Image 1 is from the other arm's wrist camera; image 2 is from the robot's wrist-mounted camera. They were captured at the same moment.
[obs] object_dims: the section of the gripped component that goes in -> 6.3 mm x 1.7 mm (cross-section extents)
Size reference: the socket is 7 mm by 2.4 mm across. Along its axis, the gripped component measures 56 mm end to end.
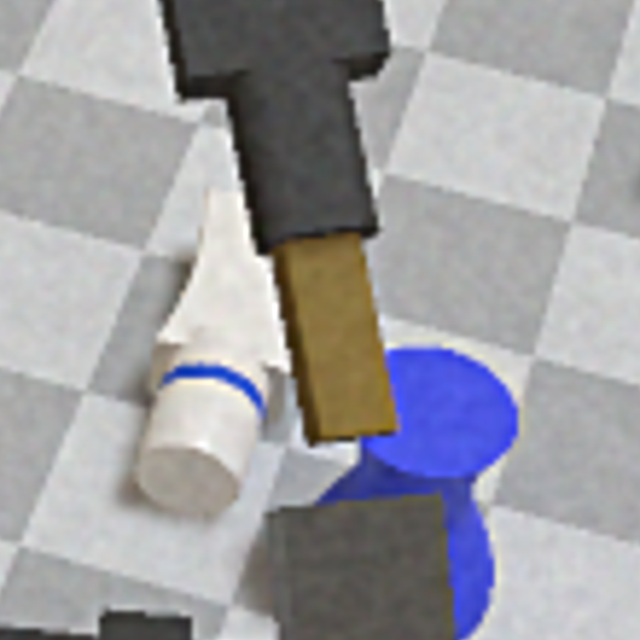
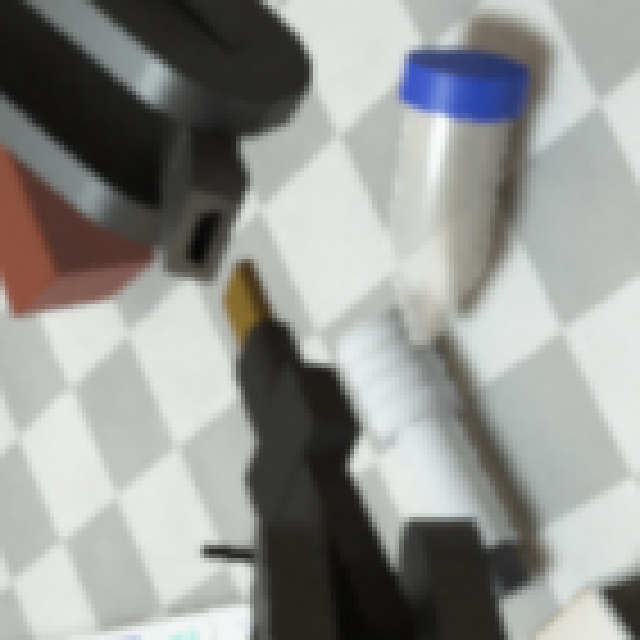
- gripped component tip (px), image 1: (355, 437)
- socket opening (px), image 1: (352, 502)
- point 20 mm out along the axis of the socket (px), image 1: (320, 178)
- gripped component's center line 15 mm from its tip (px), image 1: (311, 211)
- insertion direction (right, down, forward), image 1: [0.10, 1.00, 0.01]
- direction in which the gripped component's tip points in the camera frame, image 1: [0.18, 0.98, -0.13]
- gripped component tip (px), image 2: (235, 282)
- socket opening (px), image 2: (202, 238)
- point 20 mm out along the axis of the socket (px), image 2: (207, 352)
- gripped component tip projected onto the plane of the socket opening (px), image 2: (234, 259)
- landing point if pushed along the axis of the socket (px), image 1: (362, 504)

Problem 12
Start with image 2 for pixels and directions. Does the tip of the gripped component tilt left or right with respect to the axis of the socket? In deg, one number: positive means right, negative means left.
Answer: -9

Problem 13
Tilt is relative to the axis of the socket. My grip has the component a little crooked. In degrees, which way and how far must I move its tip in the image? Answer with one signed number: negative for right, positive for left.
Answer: -9°

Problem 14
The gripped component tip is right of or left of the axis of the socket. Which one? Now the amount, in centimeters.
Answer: 0.3 cm right

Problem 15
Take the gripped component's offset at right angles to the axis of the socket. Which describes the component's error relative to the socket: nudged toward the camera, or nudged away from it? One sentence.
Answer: It's nudged away from the camera.

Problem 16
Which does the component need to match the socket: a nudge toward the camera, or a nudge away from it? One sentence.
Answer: It needs a nudge toward the camera.

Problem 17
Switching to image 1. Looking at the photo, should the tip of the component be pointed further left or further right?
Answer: It should be pointed further left.

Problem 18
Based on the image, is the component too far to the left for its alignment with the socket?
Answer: No

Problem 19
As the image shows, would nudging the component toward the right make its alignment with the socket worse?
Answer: Yes
